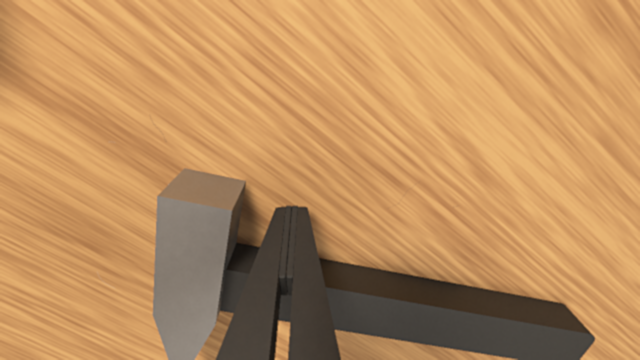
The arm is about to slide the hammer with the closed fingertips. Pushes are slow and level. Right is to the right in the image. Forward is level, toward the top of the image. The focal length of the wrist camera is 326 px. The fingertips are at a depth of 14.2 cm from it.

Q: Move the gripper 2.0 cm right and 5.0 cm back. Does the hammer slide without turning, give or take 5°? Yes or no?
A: No

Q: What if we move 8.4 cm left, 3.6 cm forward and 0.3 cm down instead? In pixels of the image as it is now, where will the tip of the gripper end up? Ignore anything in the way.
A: (77, 132)

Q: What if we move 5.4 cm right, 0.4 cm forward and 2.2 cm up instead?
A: (433, 235)

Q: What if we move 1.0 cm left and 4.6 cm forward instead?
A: (262, 108)
